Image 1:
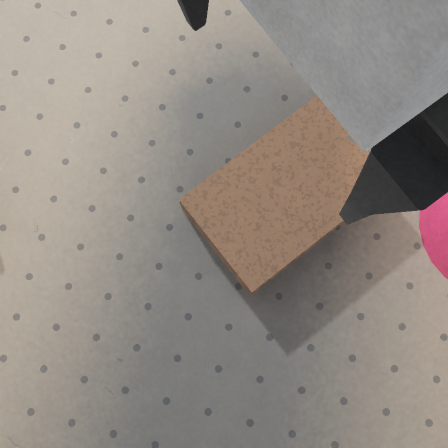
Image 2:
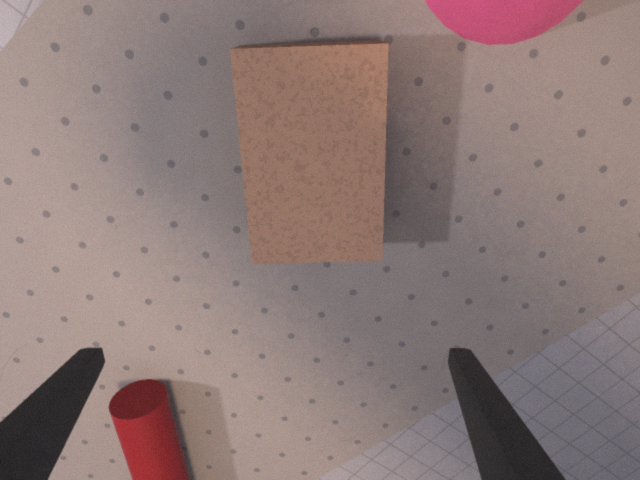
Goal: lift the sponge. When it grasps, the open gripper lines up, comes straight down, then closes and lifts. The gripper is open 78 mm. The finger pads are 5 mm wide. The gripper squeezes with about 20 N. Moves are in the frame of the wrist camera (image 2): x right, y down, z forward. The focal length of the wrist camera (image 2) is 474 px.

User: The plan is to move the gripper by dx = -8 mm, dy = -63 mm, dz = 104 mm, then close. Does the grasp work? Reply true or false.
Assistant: false
